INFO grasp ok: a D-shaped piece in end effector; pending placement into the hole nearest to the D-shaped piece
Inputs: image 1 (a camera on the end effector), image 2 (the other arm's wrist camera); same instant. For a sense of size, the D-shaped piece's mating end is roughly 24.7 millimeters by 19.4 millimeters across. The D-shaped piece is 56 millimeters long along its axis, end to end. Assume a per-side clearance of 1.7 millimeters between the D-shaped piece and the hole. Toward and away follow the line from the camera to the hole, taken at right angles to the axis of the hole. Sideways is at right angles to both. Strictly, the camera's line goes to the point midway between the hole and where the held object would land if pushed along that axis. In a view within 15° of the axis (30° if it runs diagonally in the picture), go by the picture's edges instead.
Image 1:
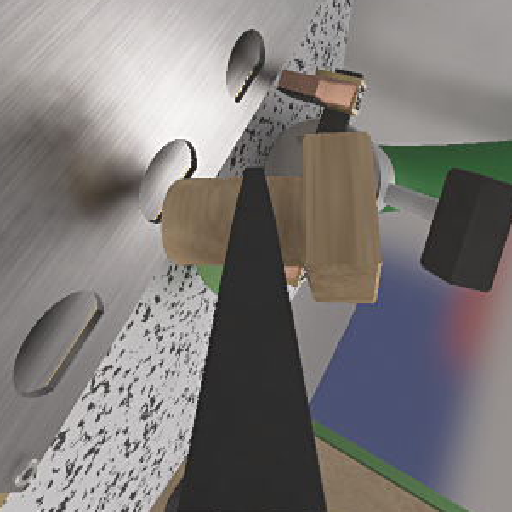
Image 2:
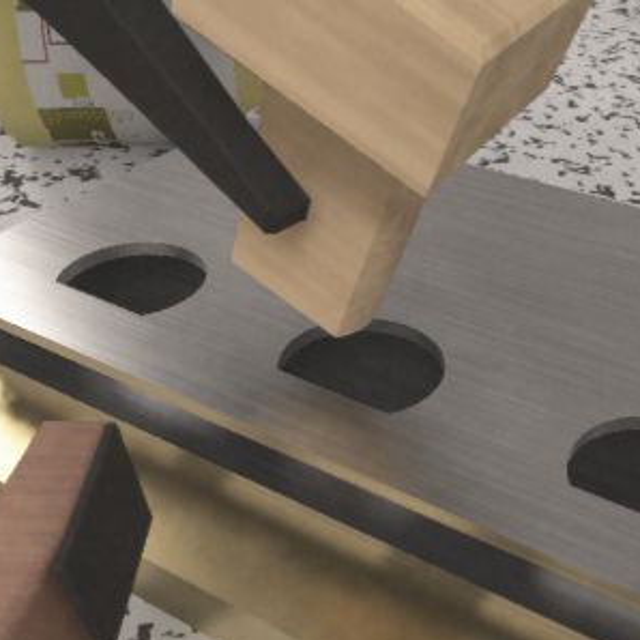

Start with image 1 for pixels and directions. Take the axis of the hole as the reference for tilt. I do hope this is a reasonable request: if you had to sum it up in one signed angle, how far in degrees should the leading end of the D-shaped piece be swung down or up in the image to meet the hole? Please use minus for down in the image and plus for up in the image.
+21°
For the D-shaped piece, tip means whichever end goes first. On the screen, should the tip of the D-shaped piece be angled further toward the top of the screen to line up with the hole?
Yes
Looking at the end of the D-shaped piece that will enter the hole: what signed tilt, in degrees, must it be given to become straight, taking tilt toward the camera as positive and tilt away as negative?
-9°
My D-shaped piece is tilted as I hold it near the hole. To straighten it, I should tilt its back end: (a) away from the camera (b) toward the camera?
b
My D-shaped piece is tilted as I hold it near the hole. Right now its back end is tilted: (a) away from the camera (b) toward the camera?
a
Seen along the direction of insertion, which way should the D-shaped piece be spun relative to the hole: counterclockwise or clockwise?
It should be spun clockwise.
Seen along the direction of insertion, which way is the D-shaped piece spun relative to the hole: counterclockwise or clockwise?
It's spun counterclockwise.
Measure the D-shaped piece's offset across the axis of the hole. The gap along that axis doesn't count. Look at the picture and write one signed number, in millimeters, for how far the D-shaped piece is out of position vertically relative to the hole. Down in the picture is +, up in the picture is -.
+10 mm
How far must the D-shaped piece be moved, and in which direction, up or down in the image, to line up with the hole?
10 mm up
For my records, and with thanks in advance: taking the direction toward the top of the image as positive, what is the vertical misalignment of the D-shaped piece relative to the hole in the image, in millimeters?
-10 mm
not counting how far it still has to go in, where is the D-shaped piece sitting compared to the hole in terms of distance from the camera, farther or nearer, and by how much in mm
nearer, 5 mm
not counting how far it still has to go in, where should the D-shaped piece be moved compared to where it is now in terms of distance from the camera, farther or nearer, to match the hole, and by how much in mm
farther, 5 mm
